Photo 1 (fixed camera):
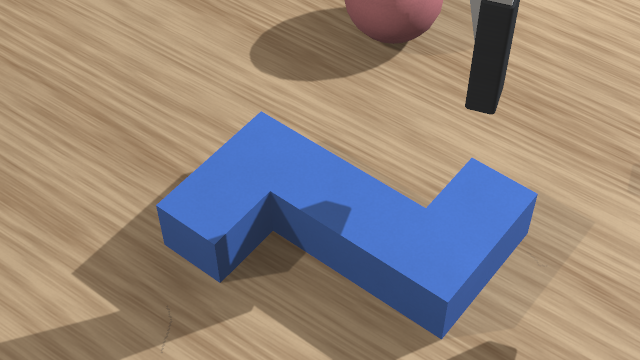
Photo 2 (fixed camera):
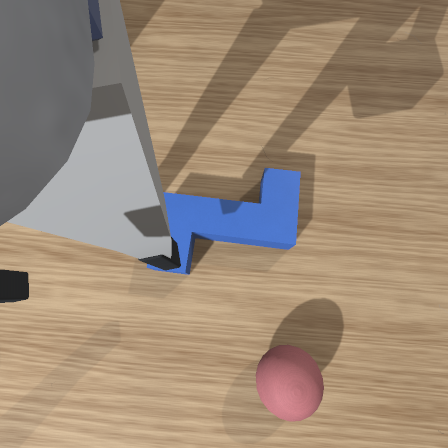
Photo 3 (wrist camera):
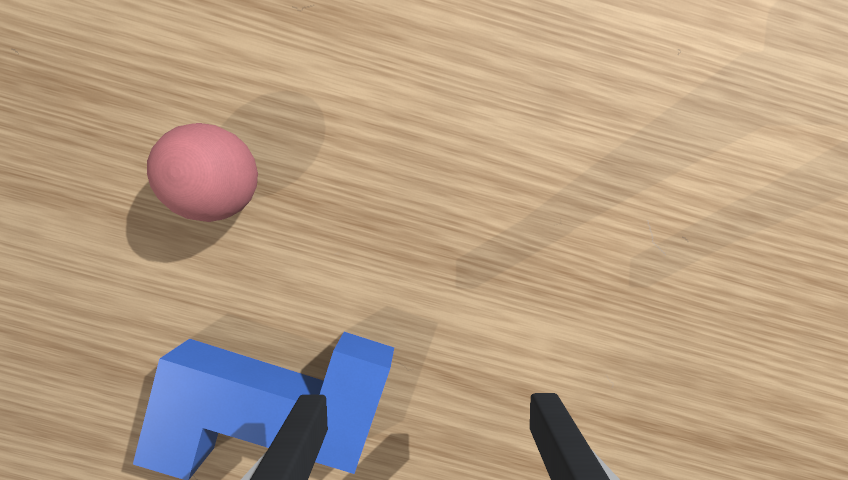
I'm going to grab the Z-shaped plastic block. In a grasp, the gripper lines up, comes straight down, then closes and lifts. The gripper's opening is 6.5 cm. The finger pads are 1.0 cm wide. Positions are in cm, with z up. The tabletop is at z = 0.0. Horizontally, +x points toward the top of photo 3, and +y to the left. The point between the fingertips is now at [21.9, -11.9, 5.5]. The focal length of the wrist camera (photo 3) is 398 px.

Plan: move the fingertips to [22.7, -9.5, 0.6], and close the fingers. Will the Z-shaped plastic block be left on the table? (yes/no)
yes

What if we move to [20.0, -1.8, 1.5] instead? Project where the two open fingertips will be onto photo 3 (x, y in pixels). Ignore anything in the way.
[117, 399] and [268, 398]
